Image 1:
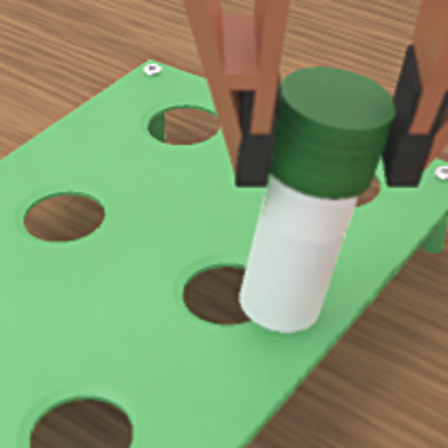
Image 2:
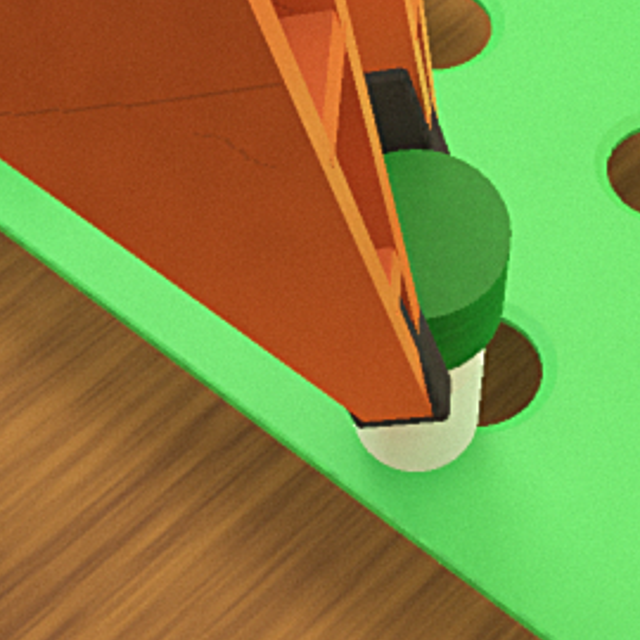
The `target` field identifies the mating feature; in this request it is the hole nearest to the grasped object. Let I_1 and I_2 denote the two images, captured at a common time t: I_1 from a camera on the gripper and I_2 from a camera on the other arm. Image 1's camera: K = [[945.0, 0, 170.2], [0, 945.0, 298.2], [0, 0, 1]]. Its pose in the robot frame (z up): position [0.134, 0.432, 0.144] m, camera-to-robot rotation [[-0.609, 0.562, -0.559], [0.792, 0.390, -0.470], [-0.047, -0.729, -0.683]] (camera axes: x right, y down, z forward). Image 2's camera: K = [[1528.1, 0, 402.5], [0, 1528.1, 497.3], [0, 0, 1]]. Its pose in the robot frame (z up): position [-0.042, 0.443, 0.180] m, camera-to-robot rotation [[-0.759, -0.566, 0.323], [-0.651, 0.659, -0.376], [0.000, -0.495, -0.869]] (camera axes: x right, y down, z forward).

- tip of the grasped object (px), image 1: (278, 306)
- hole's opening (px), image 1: (227, 289)
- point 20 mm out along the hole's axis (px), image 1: (226, 207)
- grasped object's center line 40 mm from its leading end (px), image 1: (330, 125)
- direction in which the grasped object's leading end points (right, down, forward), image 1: [-0.13, 0.72, 0.68]
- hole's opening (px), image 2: (473, 363)
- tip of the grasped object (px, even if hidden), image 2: (415, 416)
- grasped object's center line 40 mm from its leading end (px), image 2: (415, 259)
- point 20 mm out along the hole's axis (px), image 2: (480, 264)
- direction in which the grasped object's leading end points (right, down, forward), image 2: [0.01, 0.34, 0.94]
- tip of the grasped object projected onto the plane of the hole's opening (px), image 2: (415, 422)
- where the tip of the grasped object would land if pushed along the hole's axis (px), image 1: (278, 311)
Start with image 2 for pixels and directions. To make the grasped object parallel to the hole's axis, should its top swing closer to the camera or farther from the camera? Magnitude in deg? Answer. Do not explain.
farther, 10°
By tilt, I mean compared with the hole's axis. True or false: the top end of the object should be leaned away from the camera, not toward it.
True
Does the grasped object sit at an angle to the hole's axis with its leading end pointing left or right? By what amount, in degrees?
0°
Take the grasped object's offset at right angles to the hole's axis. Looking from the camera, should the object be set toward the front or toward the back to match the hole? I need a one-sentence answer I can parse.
It should be set toward the back.
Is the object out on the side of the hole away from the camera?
No
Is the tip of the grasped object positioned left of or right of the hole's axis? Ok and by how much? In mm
left, 6.9 mm
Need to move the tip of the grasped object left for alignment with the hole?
no
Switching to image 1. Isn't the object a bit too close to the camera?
Yes
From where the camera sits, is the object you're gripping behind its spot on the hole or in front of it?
In front
